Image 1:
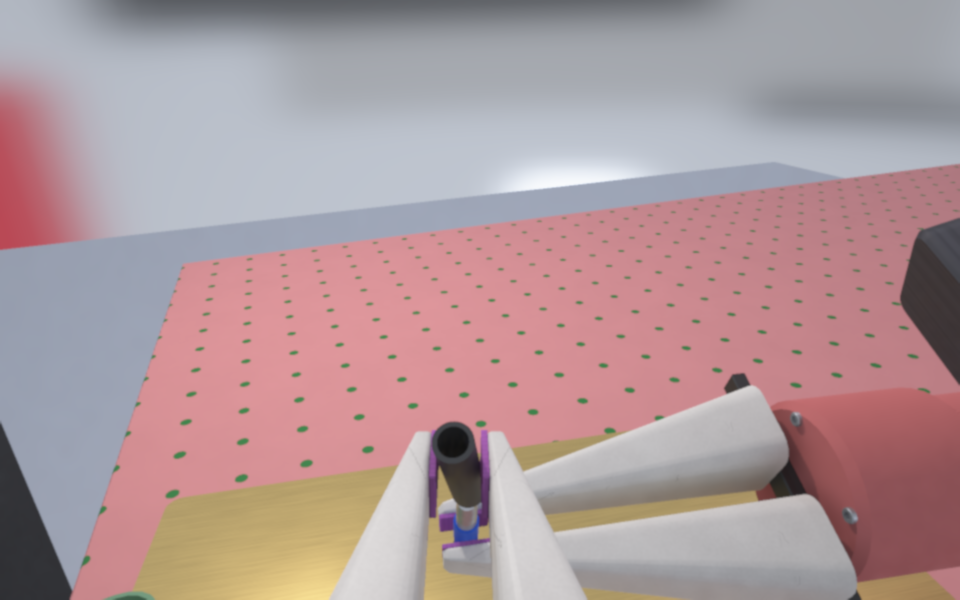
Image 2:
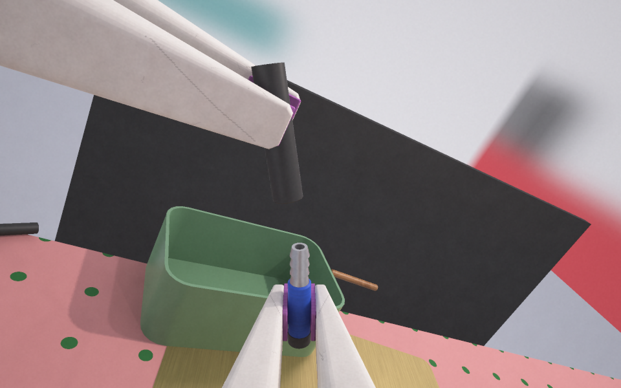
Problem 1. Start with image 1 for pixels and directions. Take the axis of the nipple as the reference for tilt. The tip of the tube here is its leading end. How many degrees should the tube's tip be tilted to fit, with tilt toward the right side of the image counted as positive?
-5°
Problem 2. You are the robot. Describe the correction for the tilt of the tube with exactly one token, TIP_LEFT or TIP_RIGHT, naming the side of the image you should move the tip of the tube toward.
TIP_LEFT
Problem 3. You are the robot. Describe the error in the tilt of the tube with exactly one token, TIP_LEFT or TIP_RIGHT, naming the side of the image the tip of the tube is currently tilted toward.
TIP_RIGHT
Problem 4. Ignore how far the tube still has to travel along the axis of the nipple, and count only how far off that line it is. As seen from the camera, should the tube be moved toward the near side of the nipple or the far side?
far
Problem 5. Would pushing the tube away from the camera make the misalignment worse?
No
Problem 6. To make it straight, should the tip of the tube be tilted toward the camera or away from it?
The tip should be tilted 9° toward the camera.
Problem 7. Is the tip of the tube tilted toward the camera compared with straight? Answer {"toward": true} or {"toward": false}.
{"toward": false}
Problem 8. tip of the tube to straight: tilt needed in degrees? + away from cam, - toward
-9°
